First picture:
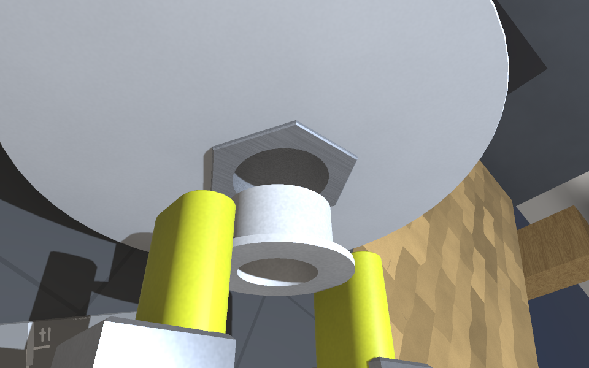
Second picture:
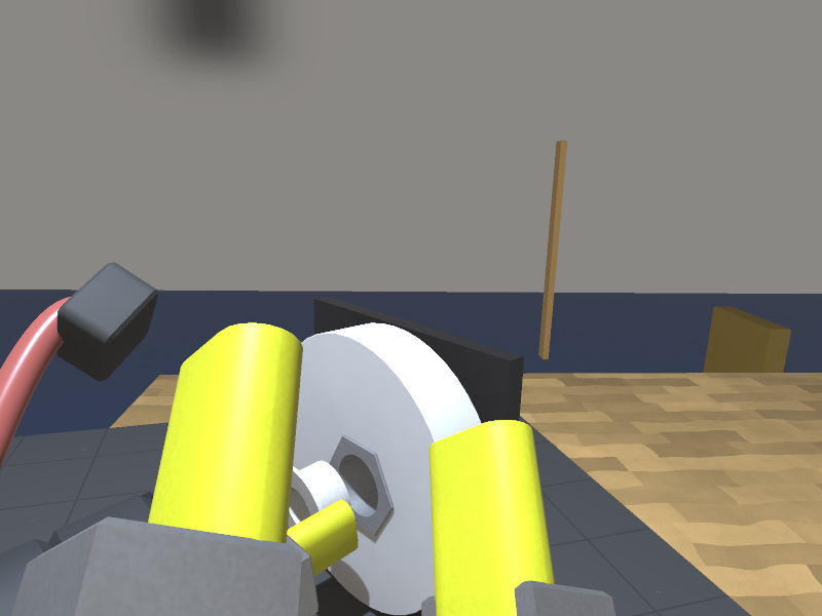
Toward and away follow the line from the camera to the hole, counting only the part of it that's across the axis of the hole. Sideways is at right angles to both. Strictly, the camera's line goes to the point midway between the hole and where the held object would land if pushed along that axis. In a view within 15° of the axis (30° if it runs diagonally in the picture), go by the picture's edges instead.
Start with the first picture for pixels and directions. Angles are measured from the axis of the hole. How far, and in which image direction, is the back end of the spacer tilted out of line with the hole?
4° to the left
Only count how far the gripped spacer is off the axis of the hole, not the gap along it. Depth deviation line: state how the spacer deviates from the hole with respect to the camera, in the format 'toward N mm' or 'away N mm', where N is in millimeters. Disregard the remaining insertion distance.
toward 3 mm
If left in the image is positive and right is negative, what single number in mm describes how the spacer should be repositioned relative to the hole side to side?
-1 mm
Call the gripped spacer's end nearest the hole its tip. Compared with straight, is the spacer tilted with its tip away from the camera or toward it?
It's tilted with its tip toward the camera.
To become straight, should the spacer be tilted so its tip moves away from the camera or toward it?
It should be tilted so its tip moves away from the camera.
